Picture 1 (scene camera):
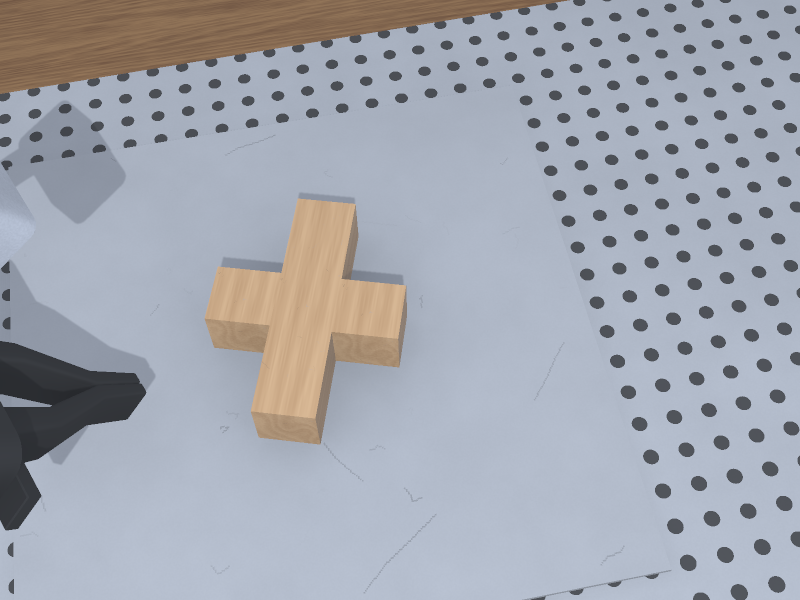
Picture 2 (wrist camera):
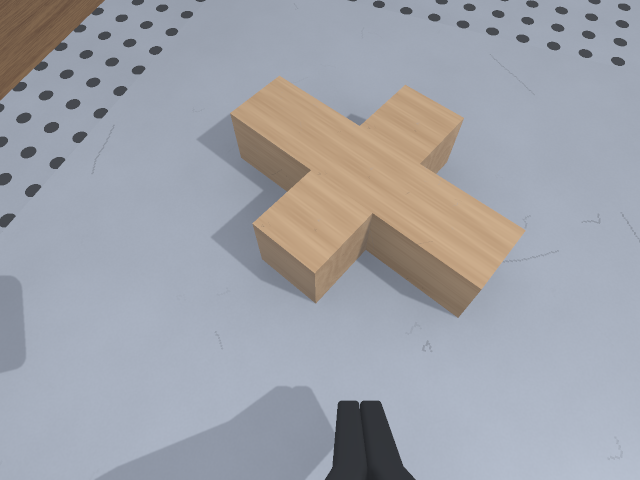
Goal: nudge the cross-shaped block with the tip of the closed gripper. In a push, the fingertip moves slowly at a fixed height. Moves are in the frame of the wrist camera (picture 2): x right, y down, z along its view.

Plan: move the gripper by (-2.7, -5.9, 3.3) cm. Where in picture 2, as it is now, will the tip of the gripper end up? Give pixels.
(273, 218)

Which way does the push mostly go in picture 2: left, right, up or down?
up

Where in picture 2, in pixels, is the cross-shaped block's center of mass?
(362, 188)

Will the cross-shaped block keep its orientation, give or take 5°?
No

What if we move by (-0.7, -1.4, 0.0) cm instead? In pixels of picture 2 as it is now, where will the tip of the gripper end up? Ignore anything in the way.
(334, 375)

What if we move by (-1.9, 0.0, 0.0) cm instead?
(287, 430)

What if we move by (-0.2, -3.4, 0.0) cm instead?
(352, 304)
